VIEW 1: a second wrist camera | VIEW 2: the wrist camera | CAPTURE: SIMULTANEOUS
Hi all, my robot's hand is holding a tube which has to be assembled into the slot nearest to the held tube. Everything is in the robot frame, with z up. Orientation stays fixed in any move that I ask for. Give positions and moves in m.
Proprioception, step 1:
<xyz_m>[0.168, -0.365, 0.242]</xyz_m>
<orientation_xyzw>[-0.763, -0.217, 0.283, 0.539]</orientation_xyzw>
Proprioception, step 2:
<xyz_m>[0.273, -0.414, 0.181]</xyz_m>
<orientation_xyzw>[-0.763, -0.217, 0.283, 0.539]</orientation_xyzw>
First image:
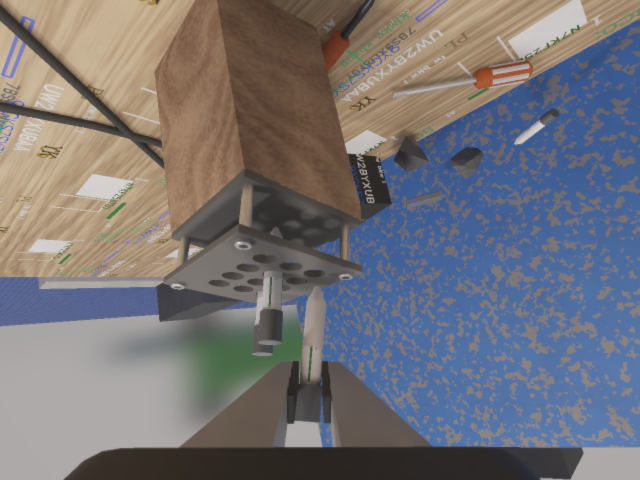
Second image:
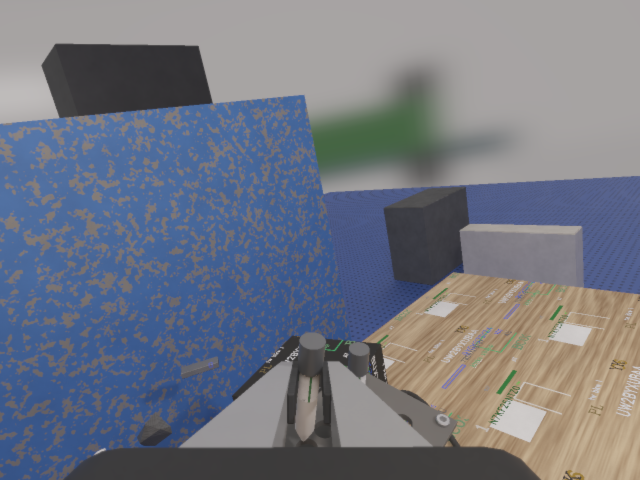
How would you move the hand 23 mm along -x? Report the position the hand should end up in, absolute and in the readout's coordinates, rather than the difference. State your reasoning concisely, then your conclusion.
Now at [0.273, -0.414, 0.181]
Move by [-0.023, 0.000, 0.000]
x: 0.273 - 0.023 = 0.250
y: -0.414 + 0.000 = -0.414
z: 0.181 + 0.000 = 0.181
=> [0.250, -0.414, 0.181]
